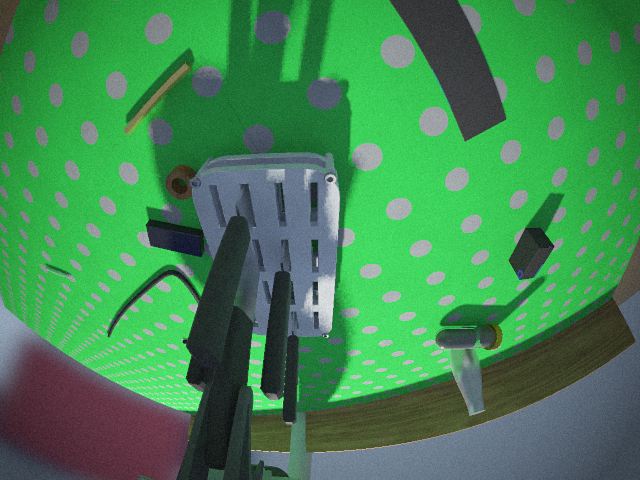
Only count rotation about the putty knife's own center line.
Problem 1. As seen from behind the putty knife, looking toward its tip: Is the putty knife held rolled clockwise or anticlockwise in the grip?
Anticlockwise
